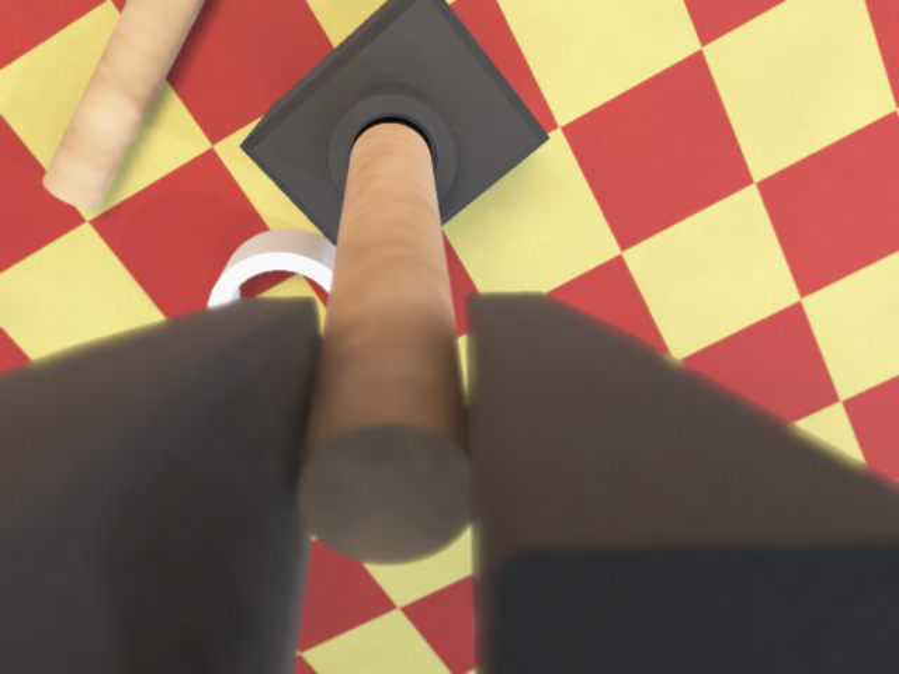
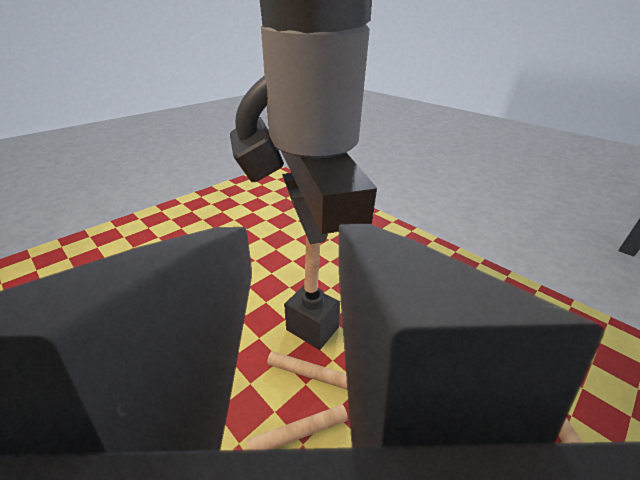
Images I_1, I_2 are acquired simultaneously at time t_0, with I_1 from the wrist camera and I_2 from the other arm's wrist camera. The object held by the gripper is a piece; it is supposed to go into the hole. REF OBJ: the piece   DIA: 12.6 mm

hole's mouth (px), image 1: [391, 159]
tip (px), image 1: [391, 163]
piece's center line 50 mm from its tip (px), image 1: [390, 305]
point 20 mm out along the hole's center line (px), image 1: [389, 192]
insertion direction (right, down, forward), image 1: [-0.06, -0.43, 0.90]
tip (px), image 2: [311, 287]
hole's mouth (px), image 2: [312, 294]
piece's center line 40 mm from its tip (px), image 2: [312, 254]
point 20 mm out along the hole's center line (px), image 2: [312, 278]
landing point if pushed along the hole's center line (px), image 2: [311, 294]
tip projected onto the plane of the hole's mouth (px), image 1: [391, 150]

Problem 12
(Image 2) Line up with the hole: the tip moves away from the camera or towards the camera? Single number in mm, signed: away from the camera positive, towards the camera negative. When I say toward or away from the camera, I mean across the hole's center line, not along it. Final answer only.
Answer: +0.3

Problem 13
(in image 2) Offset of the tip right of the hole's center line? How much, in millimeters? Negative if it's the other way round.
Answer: -1.5

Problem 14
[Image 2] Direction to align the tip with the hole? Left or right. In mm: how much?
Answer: right, 1.5 mm

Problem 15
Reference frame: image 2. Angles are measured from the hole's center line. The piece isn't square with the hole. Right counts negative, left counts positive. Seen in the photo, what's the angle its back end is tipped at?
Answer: -2°

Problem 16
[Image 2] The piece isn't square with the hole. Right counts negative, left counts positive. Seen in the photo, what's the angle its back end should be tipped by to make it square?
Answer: 2°

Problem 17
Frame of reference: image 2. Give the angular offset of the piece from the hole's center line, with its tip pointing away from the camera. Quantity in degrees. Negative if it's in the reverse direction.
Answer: -1
